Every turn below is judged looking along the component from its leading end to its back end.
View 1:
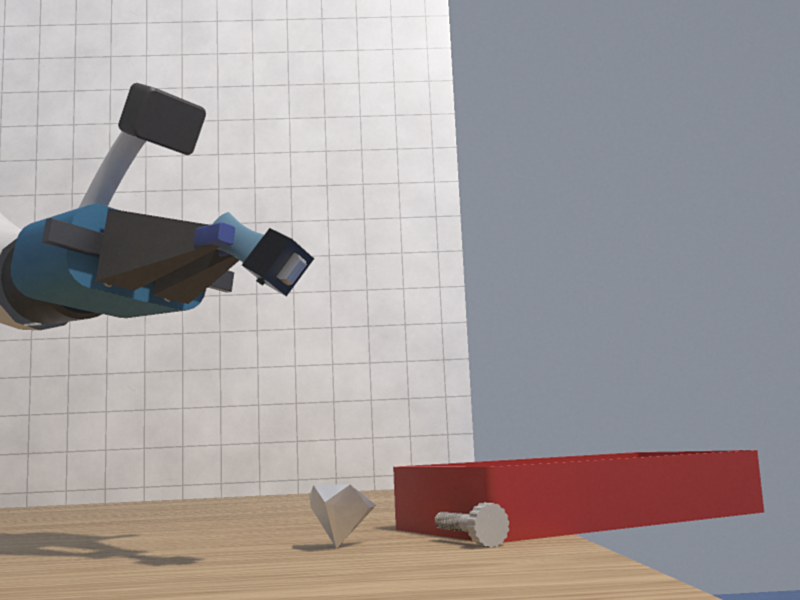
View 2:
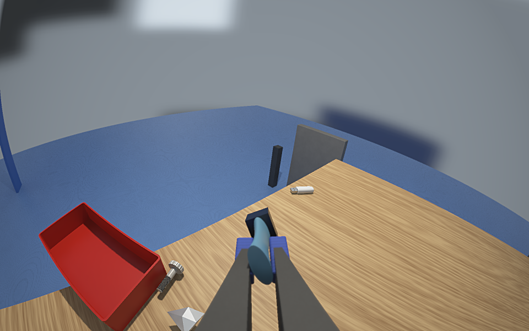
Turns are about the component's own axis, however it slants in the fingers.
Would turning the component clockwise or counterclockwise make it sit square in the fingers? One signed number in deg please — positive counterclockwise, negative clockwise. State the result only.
18
